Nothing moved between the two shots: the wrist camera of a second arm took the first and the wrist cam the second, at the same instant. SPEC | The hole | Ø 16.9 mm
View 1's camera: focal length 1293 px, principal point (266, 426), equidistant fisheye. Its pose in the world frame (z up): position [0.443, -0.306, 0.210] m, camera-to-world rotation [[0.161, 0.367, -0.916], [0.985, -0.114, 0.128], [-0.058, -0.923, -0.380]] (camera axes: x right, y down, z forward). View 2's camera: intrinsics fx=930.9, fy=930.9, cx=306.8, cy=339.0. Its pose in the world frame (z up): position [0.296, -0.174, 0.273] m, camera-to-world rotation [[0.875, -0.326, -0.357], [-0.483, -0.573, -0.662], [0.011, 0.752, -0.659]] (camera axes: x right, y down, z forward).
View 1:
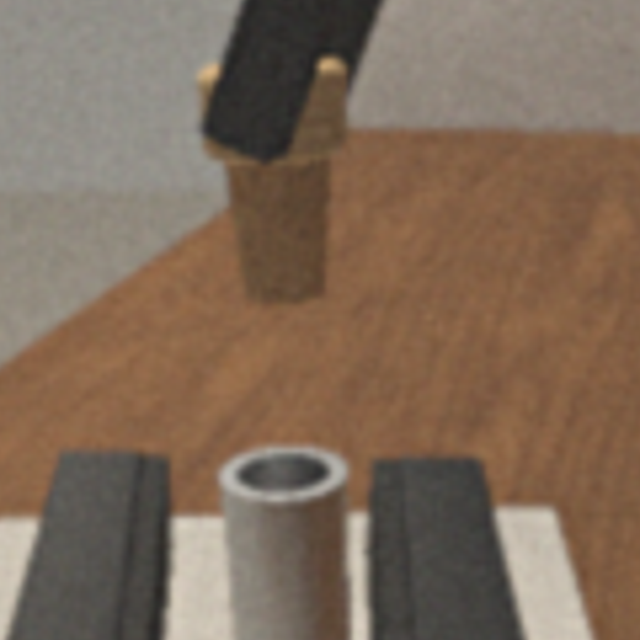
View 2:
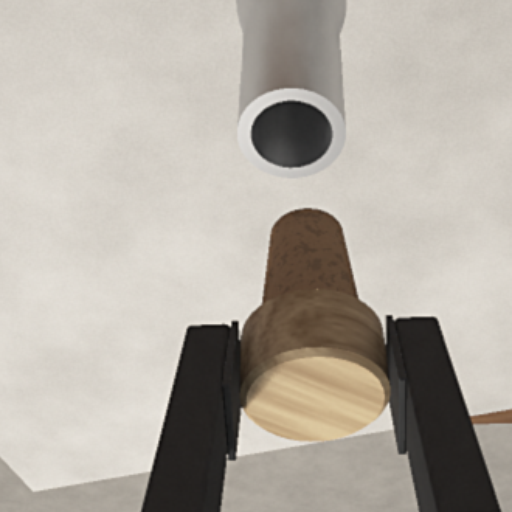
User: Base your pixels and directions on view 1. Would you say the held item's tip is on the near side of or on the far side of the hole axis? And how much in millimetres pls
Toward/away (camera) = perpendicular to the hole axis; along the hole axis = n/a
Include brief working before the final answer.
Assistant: View 1: tip at (285, 292), hole at (283, 472)
View 2: tip at (306, 236), hole at (291, 135)
Let g be the gap along the axis, d the offset away from view 1's camera, and s the offset to the right in view 1
s ≈ 2.1 mm
In view 1 it looks 29.5 mm out along the axis: 0.91 g + 0.41 d = 29.5
In view 2 it looks 2.7 mm across the axis (right is positive): -0.94 d - 0.35 s = 2.7
Solving: g = 34.1 mm, d = -3.7 mm
Final answer: 3.7 mm to the near side
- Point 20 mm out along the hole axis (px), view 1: (277, 365)
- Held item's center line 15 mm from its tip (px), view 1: (279, 203)
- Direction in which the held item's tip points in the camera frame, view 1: [0.06, 0.91, 0.40]
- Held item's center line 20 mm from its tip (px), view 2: (311, 318)
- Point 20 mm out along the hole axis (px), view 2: (291, 198)
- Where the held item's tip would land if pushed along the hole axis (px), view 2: (305, 122)
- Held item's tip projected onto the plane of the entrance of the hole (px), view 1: (295, 480)
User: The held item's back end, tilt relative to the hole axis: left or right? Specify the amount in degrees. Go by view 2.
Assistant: 1° right
